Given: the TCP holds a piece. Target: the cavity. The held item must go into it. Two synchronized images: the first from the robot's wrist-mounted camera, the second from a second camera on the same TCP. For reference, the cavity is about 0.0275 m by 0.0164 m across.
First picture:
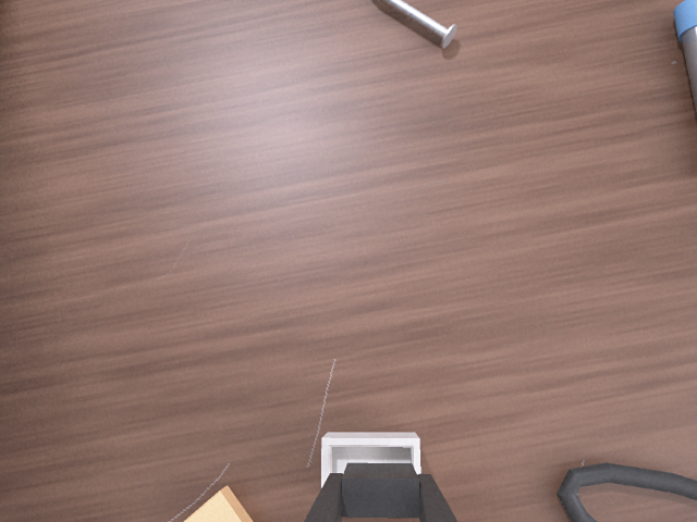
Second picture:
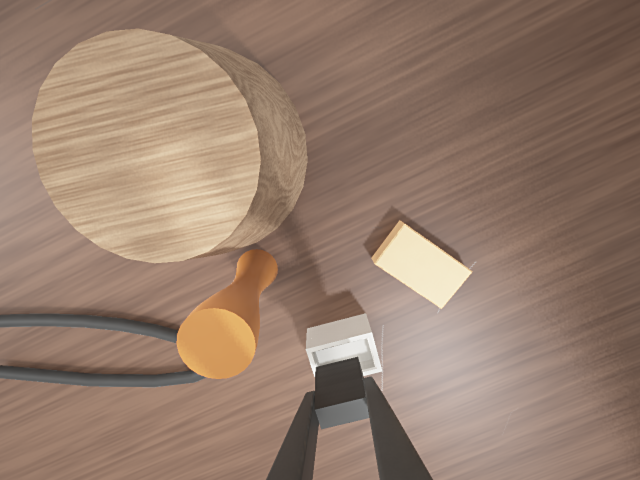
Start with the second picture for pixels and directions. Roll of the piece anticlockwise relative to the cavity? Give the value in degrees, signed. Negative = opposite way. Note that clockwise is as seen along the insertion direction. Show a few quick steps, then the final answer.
Across its leading end, its midline runs from (318, 375) to (360, 365)
Matched to the cavity, that would run from (318, 375) to (360, 365)
So it's rolled about 0°
=> 0

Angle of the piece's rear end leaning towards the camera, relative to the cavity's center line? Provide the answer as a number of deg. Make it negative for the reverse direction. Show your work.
If it were straight, the piece would be seen about 35° from end-on
It's seen about 35° from end-on
Its rear end leans 35 - 35 = 0°
=> 0

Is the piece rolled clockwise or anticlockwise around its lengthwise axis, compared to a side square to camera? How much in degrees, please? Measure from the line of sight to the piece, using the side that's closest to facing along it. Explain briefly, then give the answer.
Across its leading end, its midline runs from (318, 375) to (360, 365)
Square to the camera, that would run from (317, 372) to (361, 368)
So it's rolled about 10° anticlockwise
=> 10° anticlockwise
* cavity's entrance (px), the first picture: (370, 473)
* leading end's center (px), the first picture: (379, 479)
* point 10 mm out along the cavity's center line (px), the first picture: (370, 478)
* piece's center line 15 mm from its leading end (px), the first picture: (380, 488)
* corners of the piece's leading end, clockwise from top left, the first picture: (347, 462), (412, 463), (412, 495), (347, 495)
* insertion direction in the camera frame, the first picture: [0.06, 0.23, 0.97]
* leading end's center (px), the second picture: (339, 370)
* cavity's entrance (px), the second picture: (344, 360)
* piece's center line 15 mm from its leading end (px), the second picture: (341, 391)
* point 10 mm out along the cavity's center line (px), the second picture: (346, 372)
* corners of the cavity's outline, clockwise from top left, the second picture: (313, 352), (367, 339), (375, 367), (322, 381)
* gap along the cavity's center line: 7.7 mm
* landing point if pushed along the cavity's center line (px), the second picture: (338, 360)
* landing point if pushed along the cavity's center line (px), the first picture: (379, 474)
